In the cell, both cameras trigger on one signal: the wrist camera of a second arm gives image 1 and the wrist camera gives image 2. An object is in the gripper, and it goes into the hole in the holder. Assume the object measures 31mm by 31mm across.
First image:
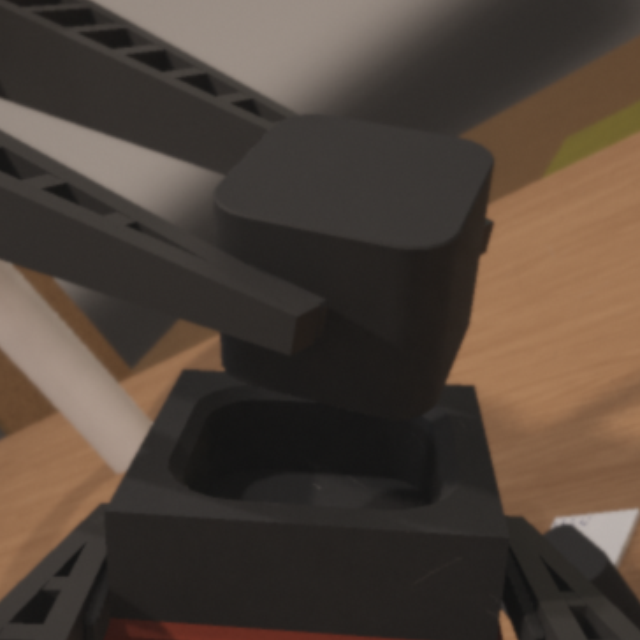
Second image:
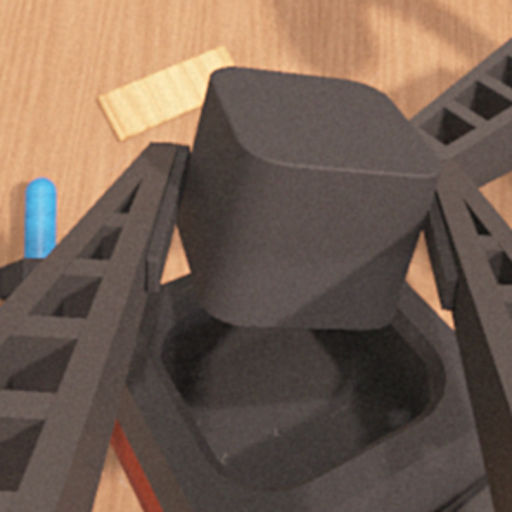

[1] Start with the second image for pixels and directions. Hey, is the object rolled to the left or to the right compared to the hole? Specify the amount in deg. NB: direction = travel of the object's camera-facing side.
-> 15.4° left
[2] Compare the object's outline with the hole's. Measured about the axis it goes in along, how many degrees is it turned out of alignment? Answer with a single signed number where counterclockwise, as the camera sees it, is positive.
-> -15.4 degrees
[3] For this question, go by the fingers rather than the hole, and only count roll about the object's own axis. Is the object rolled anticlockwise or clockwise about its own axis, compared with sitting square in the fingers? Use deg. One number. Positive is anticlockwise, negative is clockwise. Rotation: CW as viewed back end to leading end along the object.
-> 17.2
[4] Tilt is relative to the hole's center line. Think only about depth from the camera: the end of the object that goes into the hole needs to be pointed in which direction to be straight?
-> Away from the camera
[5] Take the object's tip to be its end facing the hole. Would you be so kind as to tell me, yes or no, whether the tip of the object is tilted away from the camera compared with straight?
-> No
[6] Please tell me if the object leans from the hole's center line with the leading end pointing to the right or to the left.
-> left
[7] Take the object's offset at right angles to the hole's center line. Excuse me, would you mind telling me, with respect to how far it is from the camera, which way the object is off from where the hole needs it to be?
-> Too far from the camera
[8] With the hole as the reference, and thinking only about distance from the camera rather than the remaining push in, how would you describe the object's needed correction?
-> Closer to the camera
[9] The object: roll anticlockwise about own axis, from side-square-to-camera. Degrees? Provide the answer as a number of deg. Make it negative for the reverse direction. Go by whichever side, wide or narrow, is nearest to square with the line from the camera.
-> 24.7
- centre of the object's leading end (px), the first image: (349,337)
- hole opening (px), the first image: (317,438)
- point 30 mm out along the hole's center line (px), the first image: (325,242)
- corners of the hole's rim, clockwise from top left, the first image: (215,385), (436,398), (449,506), (170,488)
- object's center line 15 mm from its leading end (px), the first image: (354,247)
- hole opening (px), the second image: (293,355)
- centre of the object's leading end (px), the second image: (280,263)
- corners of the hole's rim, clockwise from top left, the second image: (142,324), (328,246), (457,388), (246,501)
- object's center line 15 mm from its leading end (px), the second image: (303,180)
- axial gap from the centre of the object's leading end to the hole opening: 16.2 mm
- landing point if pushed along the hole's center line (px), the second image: (281,338)
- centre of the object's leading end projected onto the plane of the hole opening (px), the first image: (344,440)
